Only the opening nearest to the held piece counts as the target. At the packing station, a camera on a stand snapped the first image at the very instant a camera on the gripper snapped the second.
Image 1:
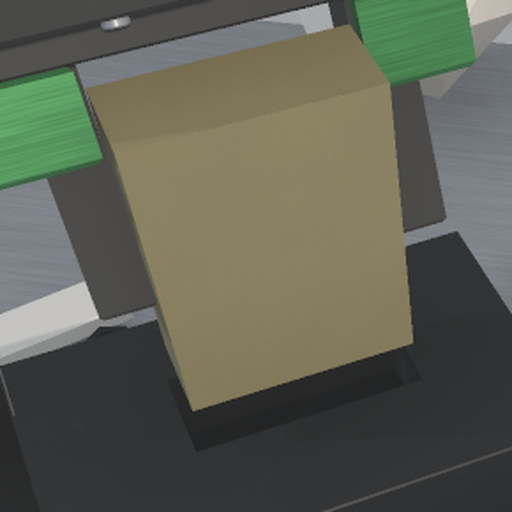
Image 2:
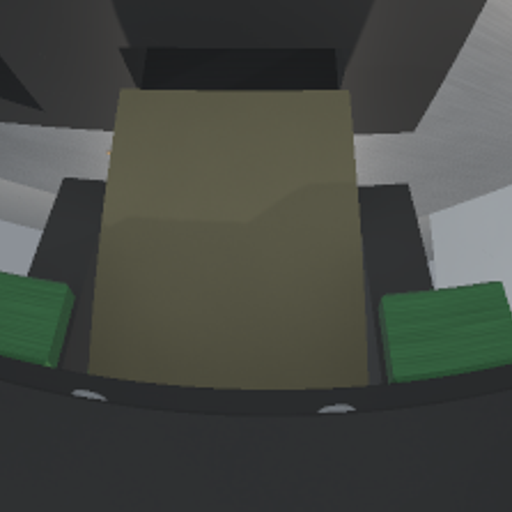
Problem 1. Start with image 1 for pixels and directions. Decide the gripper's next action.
It's lined up and straight, so slide it straight in.
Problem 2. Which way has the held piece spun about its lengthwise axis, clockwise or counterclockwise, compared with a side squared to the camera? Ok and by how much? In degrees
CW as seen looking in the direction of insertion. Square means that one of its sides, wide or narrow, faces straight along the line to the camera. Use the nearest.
11° counterclockwise
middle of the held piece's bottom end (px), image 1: [289, 345]
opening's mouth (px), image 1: [294, 379]
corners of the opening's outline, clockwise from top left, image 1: [166, 380], [384, 313], [422, 379], [196, 452]
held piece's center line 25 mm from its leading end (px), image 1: [271, 253]
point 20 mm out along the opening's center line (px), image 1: [280, 312]
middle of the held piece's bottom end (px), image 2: [235, 111]
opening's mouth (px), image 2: [235, 74]
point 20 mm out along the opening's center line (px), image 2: [232, 151]
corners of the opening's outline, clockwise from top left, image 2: [117, 46], [350, 48], [338, 96], [140, 94]
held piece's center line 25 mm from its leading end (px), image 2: [233, 215]
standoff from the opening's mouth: 10 mm
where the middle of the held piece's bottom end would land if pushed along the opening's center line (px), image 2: [237, 74]
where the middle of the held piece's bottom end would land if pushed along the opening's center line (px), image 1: [296, 378]
